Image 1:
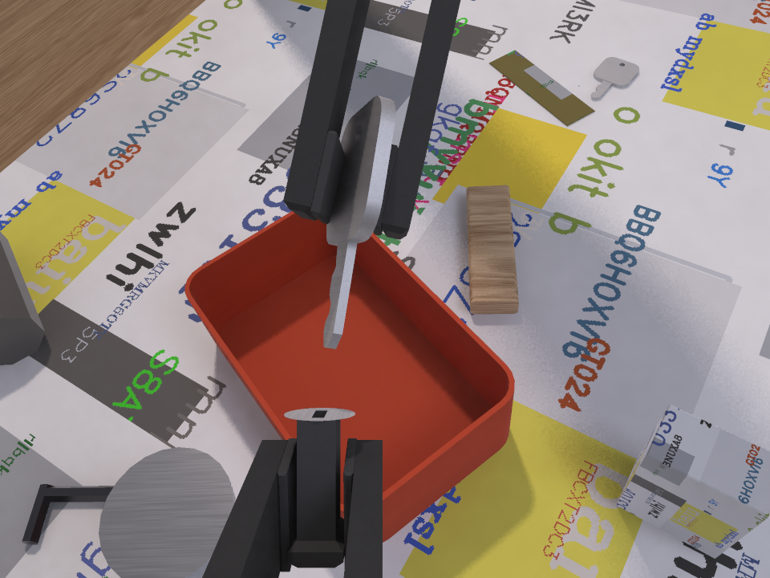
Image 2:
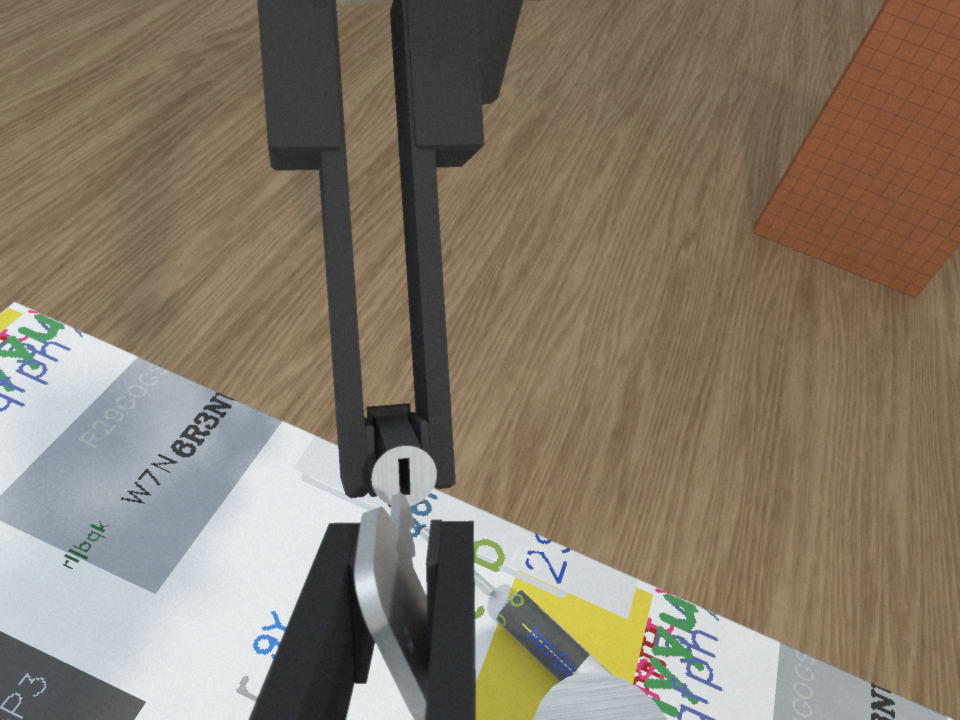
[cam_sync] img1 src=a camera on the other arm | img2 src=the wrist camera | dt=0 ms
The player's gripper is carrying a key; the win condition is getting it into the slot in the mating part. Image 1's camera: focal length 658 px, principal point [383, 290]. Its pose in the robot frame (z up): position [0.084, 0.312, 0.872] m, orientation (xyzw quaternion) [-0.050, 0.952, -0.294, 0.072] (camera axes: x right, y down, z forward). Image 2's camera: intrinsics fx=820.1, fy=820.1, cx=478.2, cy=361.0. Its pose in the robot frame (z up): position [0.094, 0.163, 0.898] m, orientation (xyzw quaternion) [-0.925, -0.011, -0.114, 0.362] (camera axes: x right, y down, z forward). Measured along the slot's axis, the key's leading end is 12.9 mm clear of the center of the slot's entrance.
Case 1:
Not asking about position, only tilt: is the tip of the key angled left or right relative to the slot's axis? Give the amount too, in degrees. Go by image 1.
left, 9°
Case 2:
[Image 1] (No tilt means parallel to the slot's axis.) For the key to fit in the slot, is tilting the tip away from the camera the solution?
Yes
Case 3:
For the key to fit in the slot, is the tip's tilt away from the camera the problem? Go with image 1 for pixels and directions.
No
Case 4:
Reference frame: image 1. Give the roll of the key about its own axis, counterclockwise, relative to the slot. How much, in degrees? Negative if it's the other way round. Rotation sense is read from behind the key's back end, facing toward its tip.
20
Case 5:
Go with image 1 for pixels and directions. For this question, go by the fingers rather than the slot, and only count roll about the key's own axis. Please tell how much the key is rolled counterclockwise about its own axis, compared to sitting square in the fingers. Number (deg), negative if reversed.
19
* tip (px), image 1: [329, 348]
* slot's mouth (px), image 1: [319, 414]
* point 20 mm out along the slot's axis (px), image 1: [319, 312]
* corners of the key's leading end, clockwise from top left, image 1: [323, 346], [332, 348], [335, 349], [326, 347]
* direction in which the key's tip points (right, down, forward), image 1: [-0.16, 0.98, -0.07]
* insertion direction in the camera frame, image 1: [0.00, 1.00, -0.01]
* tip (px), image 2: [404, 503]
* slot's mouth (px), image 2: [404, 476]
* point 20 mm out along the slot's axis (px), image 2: [419, 516]
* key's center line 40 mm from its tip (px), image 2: [400, 629]
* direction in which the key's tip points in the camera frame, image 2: [-0.07, -0.31, 0.95]
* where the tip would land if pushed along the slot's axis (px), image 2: [395, 479]
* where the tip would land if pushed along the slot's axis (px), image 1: [329, 413]
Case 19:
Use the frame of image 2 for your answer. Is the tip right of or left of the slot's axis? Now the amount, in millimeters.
left, 1.9 mm
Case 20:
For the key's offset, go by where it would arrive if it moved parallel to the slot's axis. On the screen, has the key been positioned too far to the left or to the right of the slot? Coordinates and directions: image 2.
It has been positioned too far to the left.
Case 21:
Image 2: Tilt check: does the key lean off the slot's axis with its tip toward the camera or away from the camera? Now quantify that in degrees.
toward, 1°
